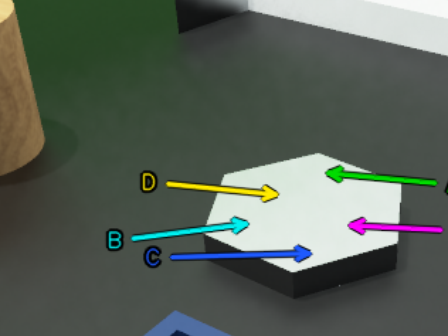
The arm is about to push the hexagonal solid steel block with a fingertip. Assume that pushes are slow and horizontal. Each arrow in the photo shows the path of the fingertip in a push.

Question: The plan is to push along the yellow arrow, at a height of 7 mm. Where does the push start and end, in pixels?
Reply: From [168, 184] to [275, 194]

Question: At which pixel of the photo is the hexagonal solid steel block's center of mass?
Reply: [307, 220]

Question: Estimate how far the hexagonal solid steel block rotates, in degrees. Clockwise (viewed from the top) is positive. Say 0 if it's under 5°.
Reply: 22
